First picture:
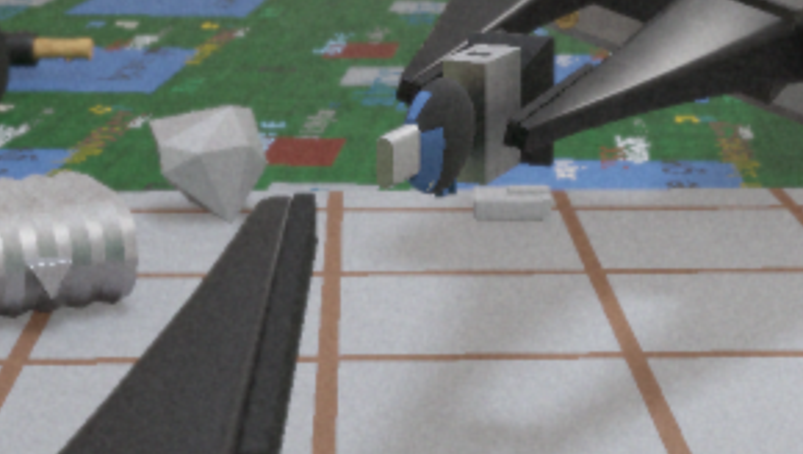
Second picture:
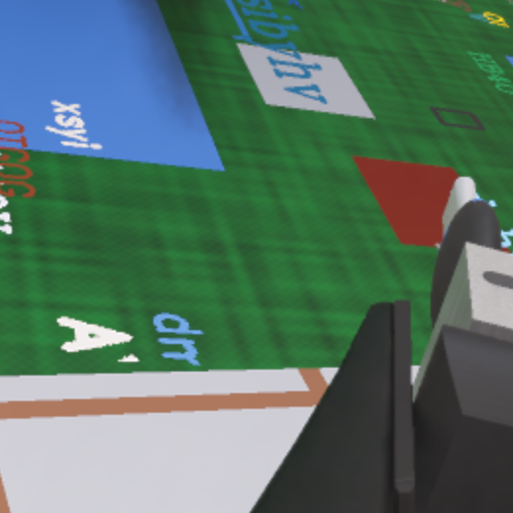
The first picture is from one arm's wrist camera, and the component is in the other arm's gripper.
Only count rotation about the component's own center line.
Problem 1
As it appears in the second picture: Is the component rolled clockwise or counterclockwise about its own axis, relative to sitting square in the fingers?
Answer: Clockwise
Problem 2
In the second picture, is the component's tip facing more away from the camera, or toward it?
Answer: Away
